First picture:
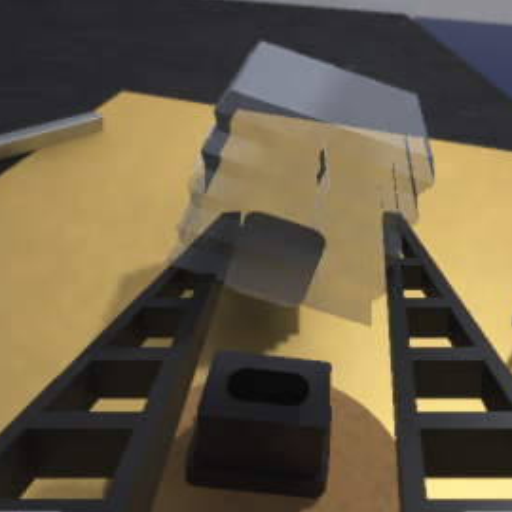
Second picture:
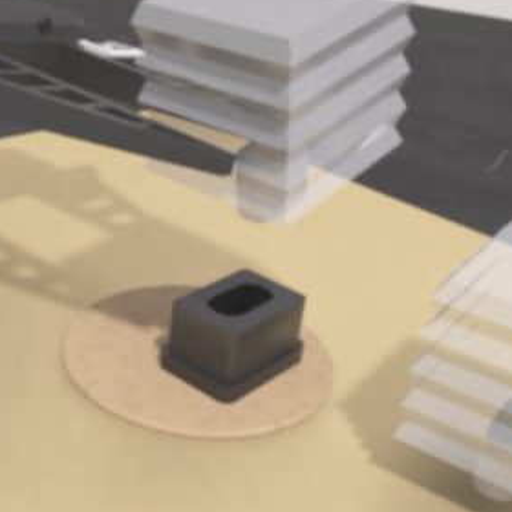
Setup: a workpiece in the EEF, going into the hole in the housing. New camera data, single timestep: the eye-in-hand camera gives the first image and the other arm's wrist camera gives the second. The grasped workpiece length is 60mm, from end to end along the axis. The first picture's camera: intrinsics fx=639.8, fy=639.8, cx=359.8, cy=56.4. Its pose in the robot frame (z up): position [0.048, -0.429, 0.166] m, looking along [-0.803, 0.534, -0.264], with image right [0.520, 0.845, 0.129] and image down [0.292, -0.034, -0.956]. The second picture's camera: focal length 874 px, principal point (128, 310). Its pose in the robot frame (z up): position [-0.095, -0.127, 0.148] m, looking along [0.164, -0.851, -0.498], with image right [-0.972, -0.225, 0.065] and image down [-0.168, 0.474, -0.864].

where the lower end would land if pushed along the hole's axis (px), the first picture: (255, 377)
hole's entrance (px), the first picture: (268, 386)
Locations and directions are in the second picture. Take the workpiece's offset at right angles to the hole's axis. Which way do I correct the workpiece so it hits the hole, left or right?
left
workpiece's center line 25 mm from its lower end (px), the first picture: (293, 210)
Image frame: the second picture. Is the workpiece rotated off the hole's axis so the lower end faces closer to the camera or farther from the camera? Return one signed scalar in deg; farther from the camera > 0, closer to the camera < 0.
+10.5
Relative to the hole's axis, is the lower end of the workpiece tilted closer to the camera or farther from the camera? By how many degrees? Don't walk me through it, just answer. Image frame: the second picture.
10.5 degrees farther
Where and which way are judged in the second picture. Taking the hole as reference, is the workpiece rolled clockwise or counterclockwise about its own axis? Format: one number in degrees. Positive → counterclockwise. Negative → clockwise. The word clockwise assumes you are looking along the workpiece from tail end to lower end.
0.0
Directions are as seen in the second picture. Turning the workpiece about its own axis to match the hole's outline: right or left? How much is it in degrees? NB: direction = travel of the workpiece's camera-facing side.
0.0 degrees
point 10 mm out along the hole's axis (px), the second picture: (245, 269)
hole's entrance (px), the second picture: (240, 299)
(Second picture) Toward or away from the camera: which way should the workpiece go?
Toward the camera
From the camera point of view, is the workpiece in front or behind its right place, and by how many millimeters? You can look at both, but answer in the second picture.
Behind, 1.9 mm
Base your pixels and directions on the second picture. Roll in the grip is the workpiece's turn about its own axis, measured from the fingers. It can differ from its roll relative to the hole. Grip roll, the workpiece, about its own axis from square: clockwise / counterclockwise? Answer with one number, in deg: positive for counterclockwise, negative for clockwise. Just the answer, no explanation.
-0.1
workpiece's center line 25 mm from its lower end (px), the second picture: (273, 122)
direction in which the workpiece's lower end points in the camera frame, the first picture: [-0.34, 0.90, 0.25]
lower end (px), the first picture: (264, 286)
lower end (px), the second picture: (272, 203)
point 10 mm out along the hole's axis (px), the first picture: (271, 357)
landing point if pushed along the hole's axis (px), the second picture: (256, 298)
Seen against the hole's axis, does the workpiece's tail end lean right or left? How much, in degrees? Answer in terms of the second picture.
7.1 degrees left
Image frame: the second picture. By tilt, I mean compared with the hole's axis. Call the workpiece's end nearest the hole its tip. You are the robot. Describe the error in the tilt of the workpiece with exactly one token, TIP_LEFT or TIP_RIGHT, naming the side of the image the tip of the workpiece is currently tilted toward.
TIP_RIGHT
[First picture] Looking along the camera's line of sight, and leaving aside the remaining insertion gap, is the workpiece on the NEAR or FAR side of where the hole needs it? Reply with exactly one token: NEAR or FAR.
FAR
